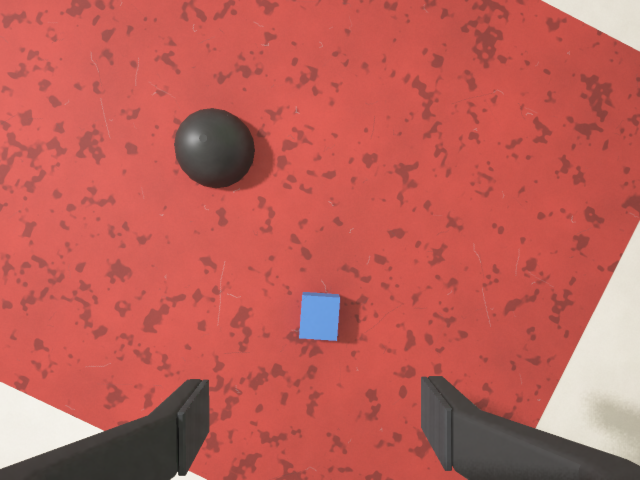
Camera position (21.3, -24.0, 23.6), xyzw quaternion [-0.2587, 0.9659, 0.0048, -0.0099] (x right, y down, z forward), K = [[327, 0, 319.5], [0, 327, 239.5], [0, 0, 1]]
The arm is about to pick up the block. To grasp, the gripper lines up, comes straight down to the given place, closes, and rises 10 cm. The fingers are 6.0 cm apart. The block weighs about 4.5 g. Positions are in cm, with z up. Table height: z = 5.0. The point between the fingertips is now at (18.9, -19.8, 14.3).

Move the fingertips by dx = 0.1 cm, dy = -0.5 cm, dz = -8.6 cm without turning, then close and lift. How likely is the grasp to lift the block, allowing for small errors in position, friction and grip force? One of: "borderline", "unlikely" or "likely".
likely

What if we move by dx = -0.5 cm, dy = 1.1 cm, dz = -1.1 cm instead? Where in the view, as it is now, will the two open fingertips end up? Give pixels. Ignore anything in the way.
(217, 426) and (405, 423)

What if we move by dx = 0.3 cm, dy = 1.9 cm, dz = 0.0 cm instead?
(166, 456) and (378, 452)

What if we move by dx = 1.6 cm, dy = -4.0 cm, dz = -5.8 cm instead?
(263, 247) and (393, 246)

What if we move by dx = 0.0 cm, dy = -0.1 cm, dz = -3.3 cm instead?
(238, 357) and (394, 355)
